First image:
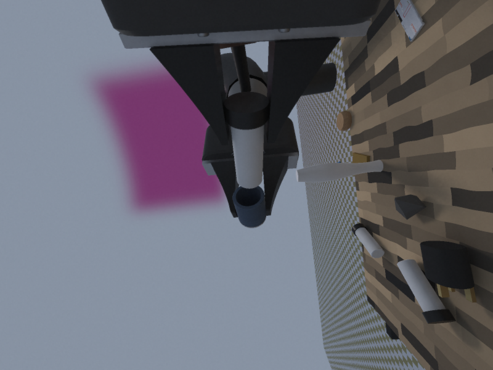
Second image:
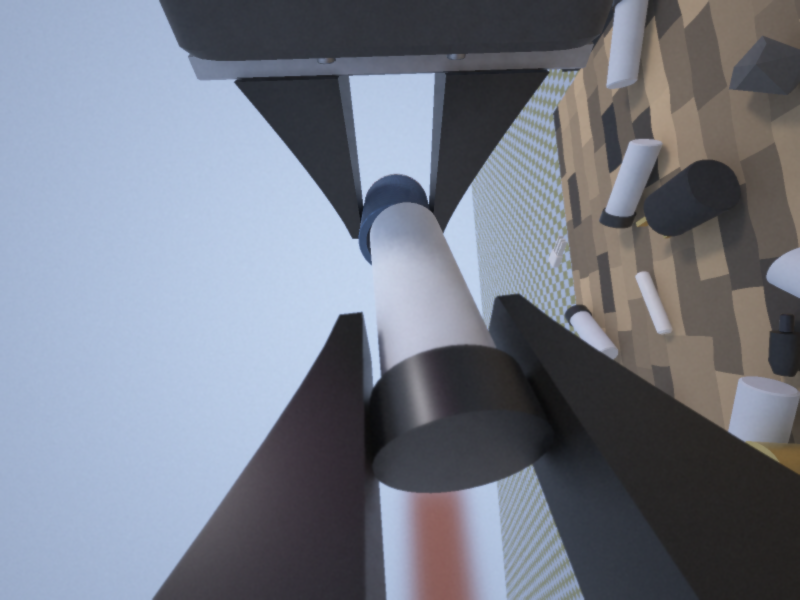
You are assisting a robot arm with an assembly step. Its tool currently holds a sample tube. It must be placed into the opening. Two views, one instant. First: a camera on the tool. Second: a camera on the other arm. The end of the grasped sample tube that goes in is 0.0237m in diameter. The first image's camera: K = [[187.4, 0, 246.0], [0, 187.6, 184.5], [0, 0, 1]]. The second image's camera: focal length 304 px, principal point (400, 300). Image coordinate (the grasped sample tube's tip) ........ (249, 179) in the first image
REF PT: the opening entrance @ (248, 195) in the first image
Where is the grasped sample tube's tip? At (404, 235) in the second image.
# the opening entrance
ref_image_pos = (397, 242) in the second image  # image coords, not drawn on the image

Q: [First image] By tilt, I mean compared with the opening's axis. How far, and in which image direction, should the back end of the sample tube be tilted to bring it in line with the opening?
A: 5° to the left
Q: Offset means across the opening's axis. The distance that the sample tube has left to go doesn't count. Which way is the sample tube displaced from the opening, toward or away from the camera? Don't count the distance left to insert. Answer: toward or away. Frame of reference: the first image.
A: away
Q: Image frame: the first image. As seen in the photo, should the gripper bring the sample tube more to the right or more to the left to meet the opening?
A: It should bring it more to the left.
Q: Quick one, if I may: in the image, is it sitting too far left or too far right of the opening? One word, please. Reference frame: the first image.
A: right
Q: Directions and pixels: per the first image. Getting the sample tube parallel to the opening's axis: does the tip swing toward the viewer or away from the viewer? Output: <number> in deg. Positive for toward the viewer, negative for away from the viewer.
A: 1
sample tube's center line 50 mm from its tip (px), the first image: (247, 133)
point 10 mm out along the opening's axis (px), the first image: (247, 188)
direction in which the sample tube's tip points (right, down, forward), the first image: [0.04, 0.65, 0.76]
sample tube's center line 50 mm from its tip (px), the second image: (433, 345)
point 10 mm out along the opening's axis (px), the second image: (397, 255)
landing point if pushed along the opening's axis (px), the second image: (403, 219)
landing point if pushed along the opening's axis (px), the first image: (250, 187)
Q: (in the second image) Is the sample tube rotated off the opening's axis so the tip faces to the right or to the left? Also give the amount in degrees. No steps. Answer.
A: left, 5°
